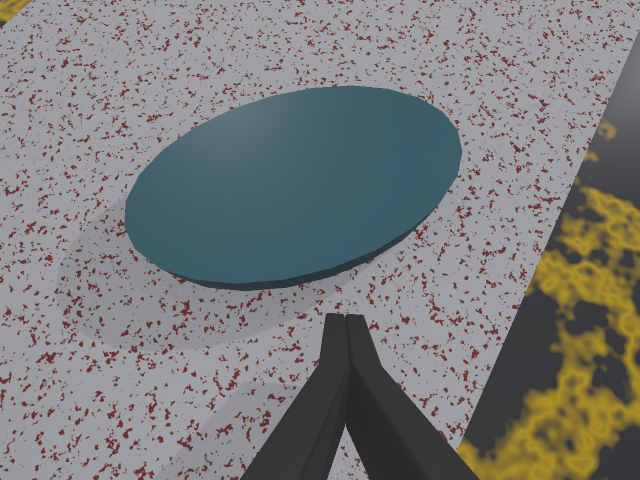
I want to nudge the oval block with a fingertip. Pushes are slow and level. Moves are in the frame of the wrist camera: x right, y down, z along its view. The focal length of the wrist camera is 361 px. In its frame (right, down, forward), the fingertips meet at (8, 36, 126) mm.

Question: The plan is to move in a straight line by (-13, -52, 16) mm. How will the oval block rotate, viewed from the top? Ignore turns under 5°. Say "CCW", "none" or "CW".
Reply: none

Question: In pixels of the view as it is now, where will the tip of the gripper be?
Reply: (308, 199)

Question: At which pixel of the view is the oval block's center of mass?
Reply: (300, 185)

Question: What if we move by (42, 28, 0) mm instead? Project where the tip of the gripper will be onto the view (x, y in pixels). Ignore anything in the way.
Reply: (463, 423)
